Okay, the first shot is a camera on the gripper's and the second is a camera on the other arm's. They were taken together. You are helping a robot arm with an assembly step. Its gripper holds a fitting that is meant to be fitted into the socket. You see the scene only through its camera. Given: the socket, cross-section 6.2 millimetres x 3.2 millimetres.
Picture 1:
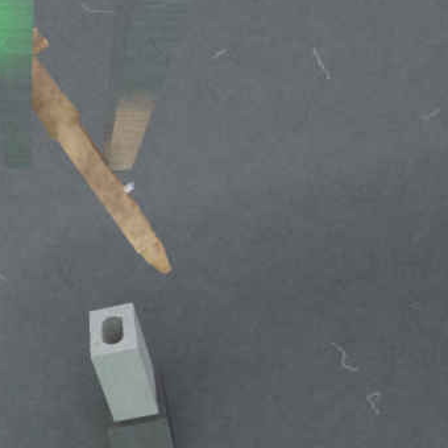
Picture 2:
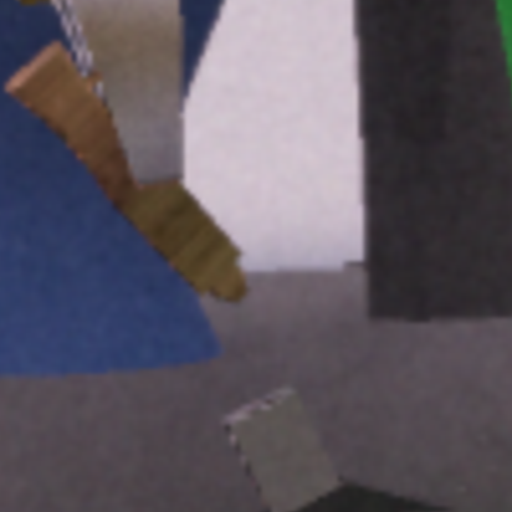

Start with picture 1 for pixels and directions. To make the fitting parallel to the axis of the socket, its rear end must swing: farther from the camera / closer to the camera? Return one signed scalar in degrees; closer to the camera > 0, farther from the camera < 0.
20

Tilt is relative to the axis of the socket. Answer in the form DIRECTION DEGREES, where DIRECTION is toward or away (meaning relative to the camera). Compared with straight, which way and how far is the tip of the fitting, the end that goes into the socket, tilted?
toward 20

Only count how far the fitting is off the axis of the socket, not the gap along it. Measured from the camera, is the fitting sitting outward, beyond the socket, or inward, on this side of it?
Inward

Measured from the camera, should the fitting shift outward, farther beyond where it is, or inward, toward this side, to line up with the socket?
Outward

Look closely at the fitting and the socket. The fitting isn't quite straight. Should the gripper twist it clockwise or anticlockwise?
clockwise

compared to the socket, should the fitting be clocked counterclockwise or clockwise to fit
clockwise

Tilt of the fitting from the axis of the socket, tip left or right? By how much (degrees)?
Right, 18 degrees

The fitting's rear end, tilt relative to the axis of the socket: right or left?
Left

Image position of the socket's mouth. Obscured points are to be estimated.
(112, 329)

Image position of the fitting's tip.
(166, 269)

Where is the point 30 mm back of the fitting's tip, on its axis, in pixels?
(38, 87)

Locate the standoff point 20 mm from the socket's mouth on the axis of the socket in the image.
(77, 226)

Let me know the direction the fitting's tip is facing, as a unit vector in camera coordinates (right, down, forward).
[0.58, 0.80, 0.16]

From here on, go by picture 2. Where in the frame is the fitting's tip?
(241, 297)

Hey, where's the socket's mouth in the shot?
(259, 405)

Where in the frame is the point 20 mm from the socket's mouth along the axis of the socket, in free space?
(197, 275)

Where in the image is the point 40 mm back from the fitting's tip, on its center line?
(61, 97)

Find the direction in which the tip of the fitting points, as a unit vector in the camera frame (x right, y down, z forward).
[0.52, 0.69, 0.50]

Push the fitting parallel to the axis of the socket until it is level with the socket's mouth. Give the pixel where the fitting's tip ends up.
(280, 380)

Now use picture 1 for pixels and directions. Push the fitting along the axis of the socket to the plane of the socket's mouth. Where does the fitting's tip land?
(185, 339)

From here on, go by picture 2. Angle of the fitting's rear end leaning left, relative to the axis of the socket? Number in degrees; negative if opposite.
15
